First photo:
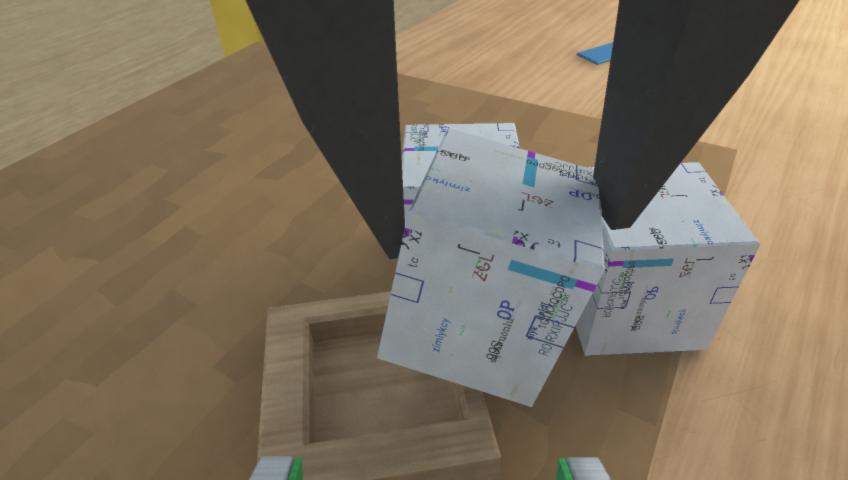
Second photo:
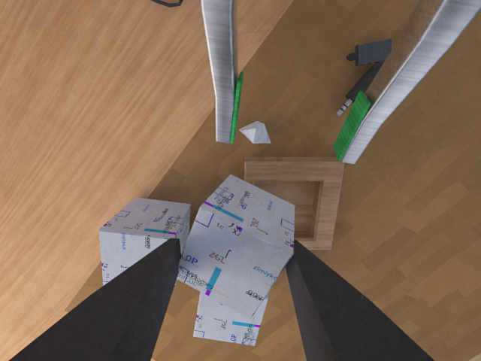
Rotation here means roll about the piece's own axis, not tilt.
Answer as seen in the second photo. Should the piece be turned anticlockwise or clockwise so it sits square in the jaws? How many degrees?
23° anticlockwise
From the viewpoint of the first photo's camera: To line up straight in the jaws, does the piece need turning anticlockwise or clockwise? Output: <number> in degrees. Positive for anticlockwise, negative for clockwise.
+23
